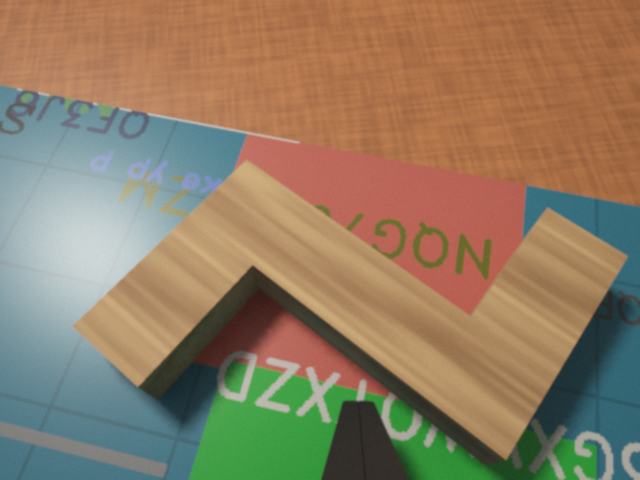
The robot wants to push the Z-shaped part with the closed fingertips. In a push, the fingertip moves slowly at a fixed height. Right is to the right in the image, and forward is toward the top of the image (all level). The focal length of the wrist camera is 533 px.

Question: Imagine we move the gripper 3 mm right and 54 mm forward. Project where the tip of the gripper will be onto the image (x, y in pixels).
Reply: (360, 228)

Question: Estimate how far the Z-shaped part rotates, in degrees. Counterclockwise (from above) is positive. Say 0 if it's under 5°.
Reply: 20
